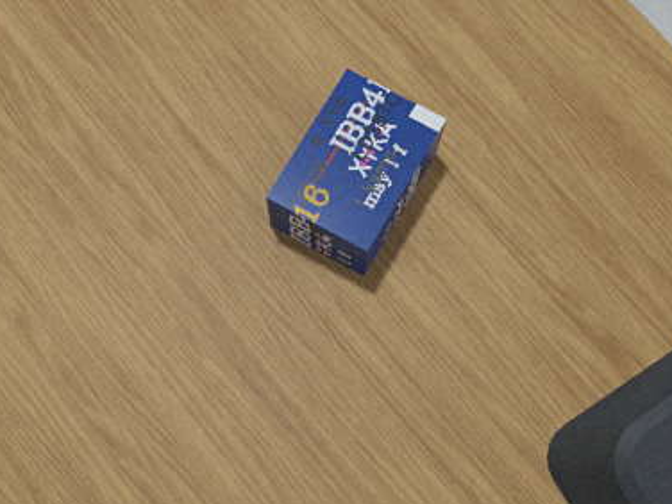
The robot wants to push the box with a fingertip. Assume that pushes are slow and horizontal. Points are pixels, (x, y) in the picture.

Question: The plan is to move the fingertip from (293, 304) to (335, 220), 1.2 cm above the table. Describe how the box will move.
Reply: It slides along with almost no turn.
